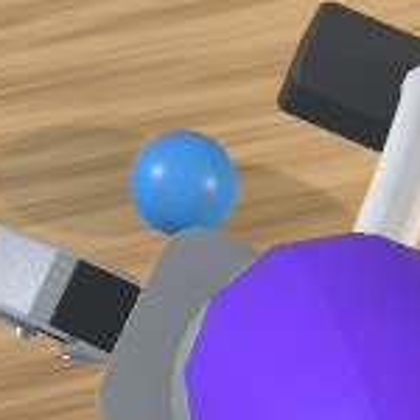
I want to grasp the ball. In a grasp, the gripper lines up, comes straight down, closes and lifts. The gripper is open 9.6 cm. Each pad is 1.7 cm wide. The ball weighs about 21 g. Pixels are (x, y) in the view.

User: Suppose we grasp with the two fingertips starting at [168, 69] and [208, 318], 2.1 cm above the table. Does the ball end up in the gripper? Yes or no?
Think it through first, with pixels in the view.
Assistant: Way in: clear.
The fingers overlap it by 2.0 cm from their tips.
Width at the pads: 4.0 cm
Once gripped, the pads press on it head-on.
Weight: about 21 g
Center of mass: [182, 183], 0.2 cm horizontally from the middle of where it's gripped
The pads can hold that.
Answer: Yes
